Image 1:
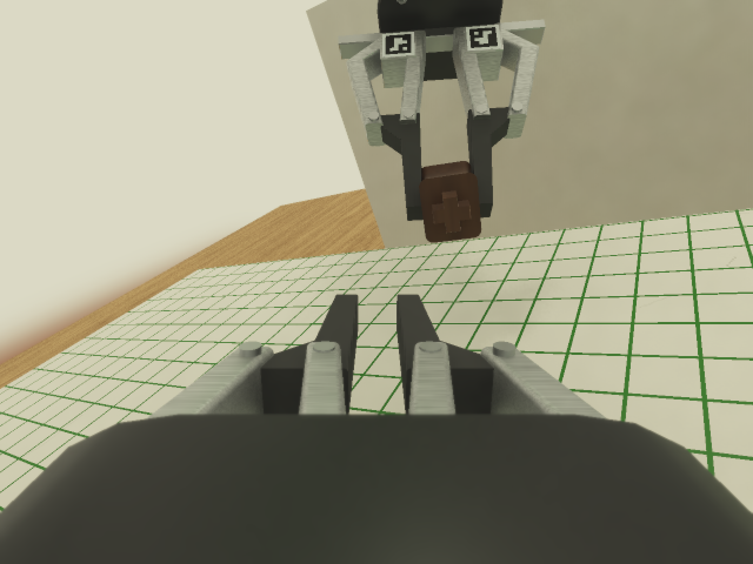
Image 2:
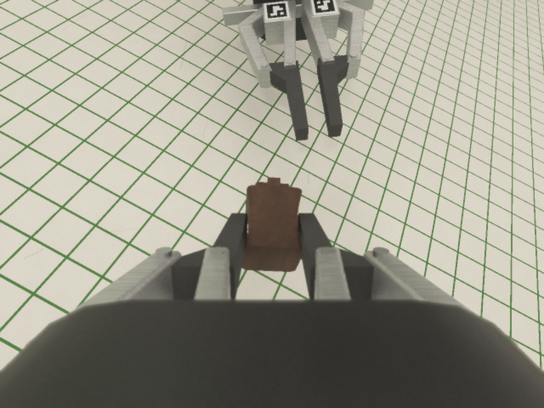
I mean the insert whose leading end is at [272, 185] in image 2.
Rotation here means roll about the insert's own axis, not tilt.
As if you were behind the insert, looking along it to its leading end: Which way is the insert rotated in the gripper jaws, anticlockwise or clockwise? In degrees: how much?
Clockwise, 6°
